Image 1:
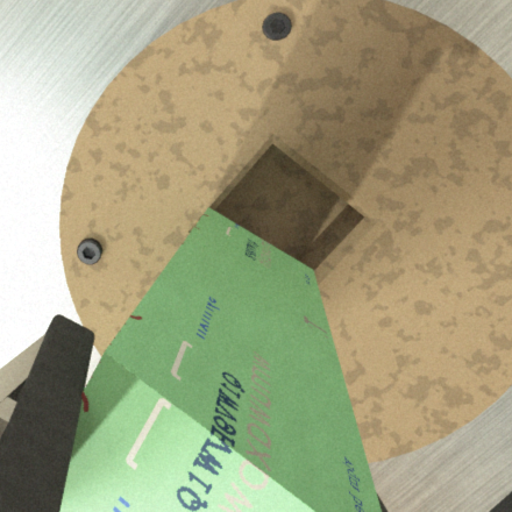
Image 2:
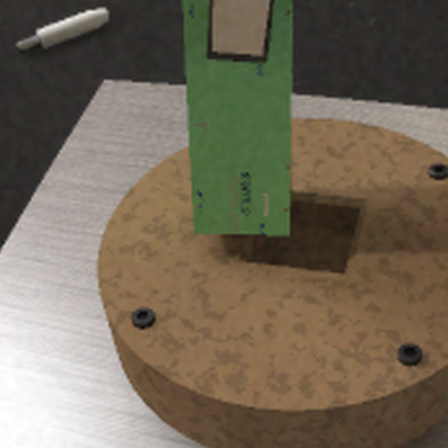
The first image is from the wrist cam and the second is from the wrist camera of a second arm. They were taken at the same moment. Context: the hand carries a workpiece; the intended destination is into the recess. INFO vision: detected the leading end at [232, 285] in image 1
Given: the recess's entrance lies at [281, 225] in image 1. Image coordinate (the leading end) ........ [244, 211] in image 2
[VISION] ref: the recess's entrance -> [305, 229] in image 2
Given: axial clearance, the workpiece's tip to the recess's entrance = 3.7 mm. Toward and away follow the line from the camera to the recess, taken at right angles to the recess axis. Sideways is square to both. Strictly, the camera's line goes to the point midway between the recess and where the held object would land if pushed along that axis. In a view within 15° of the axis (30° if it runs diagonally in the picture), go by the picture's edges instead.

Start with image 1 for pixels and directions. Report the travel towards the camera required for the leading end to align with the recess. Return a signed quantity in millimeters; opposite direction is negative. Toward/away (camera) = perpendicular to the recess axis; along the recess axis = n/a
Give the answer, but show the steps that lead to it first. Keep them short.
Image 1: leading end at [232, 285], recess at [281, 225]
Image 2: leading end at [244, 211], recess at [305, 229]
Let g be the gap along the axis, d the offset away from image 1's camera, and s the offset to the right in image 1
s ≈ -15.6 mm
In image 1 it looks 7.0 mm out along the axis: 0.4 g + 0.9 d + 0.15 s = 7.0
In image 2 it looks 6.0 mm out along the axis: 0.72 g - 0.49 d - 0.49 s = 6.0
Solving: g = 3.7 mm, d = 8.7 mm
Final answer: +8.7
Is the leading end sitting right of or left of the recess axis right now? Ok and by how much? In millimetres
left, 15.6 mm
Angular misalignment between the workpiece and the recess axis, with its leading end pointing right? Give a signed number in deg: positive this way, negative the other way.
+7
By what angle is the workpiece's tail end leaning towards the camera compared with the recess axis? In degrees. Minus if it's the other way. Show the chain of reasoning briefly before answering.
Leading end at [232, 285]
50 mm back along its center line: [200, 418]
If it were straight, that would be at [273, 485]
The difference has a component of 73.7 px towards the camera
At about 7.52 px/mm, that's 73.7 / 7.52 = 9.8 mm
Its tail end leans asin(9.8 / 50) = 11° that way, so its leading end points away from the camera
Final answer: +11
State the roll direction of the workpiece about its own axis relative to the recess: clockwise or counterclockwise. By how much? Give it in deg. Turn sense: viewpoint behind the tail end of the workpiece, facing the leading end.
counterclockwise, 12°
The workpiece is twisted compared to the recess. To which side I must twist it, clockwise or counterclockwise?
Clockwise
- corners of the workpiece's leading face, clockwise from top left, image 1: [208, 207], [313, 269], [256, 368], [157, 299]
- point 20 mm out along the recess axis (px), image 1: [303, 264]
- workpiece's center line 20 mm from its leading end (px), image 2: [243, 148]
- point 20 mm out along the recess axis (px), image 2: [303, 176]
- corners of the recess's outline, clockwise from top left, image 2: [269, 192], [360, 202], [344, 269], [247, 257]
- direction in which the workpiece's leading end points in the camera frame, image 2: [-0.02, 0.84, 0.54]
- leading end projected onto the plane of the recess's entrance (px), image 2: [245, 220]
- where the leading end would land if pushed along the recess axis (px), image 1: [230, 277]
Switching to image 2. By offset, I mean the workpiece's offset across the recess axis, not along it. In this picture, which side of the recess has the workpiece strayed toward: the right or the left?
It has strayed toward the left.
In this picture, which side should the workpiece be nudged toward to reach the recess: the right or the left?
It should be nudged toward the right.
